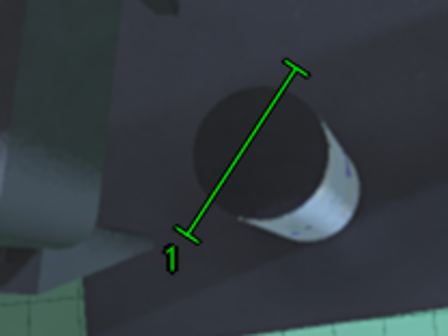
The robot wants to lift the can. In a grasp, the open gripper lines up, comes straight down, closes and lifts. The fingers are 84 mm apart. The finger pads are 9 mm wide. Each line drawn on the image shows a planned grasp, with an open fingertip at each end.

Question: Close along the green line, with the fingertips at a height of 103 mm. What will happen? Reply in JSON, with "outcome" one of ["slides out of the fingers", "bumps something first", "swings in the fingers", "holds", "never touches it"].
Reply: {"outcome": "holds"}
